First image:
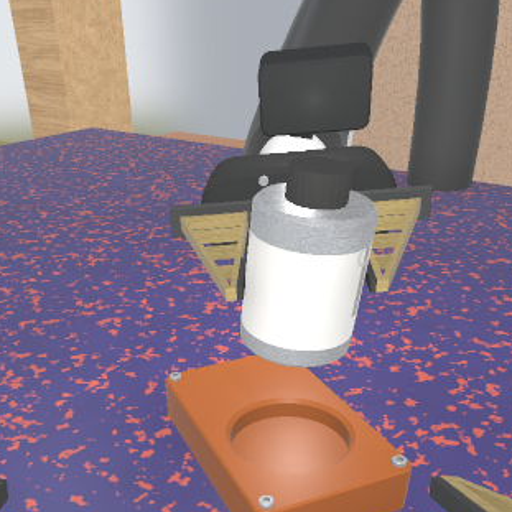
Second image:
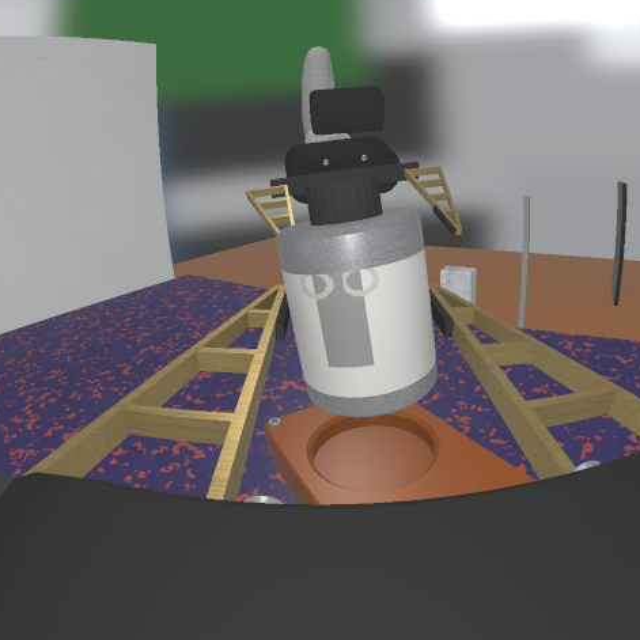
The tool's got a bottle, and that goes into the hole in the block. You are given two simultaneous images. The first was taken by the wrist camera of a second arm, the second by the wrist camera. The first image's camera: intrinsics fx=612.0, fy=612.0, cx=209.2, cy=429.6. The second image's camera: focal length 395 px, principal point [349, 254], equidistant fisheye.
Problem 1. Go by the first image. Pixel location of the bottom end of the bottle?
[293, 340]
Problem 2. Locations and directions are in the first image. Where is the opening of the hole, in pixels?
[290, 432]
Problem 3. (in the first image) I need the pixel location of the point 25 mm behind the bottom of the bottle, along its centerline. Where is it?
[302, 286]
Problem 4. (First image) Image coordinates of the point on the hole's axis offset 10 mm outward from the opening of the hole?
[291, 413]
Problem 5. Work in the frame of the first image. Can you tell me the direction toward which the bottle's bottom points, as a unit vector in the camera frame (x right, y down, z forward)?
[-0.06, 0.79, 0.62]
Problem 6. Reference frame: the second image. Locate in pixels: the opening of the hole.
[372, 444]
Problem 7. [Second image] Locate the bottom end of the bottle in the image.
[372, 383]
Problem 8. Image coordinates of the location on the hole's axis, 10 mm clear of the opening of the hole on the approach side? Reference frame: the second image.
[372, 427]
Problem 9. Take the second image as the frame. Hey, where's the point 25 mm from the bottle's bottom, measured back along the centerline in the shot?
[362, 320]
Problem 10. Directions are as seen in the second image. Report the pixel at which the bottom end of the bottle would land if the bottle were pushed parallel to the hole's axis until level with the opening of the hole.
[375, 463]
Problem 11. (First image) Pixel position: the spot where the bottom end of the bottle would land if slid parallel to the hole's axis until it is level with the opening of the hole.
[289, 416]
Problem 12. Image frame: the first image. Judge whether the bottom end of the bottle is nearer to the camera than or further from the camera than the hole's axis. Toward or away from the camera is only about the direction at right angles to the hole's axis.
Further
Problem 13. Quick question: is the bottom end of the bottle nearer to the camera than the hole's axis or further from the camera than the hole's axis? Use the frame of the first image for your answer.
Further
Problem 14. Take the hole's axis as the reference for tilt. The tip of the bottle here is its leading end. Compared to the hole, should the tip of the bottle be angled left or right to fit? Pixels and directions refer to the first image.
Right.
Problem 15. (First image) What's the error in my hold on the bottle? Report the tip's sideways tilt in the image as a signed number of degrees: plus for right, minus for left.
-5°
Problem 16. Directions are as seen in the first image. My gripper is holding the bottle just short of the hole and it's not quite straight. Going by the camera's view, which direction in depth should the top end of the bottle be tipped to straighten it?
Away from the camera
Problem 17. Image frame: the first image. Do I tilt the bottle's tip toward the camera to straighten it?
Yes.
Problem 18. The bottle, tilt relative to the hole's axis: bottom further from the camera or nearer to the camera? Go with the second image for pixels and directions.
Nearer
